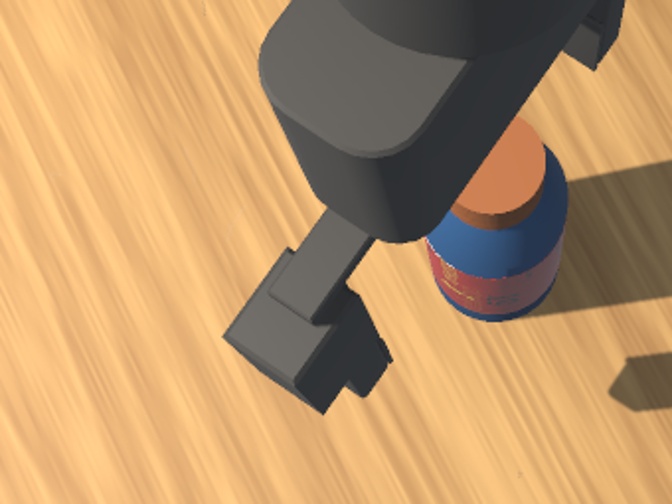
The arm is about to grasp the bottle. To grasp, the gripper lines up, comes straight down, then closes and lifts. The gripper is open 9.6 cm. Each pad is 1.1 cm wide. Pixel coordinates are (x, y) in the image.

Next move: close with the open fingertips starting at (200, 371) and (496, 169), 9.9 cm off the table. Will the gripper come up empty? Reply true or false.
true
